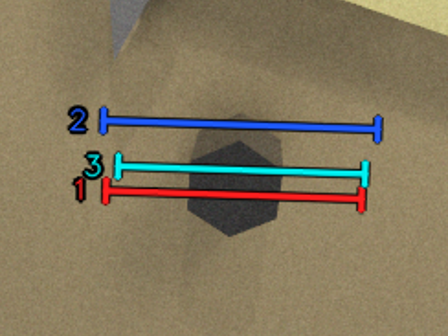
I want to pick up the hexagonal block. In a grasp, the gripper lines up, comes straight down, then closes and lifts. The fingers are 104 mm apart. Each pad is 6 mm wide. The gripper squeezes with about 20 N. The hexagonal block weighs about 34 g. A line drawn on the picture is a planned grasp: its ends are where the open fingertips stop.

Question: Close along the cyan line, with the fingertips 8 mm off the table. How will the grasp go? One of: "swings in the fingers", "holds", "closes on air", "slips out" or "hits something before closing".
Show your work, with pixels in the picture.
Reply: Open fingertips: (118, 166) and (365, 174)
Way in: clear.
The fingers overlap it by 27 mm from their tips.
Width at the pads: 34 mm
Once gripped, the pads press on it head-on.
Weight: about 34 g
Center of mass: (235, 173), 2 mm horizontally from the middle of where it's gripped
The pads can hold that.
Answer: holds
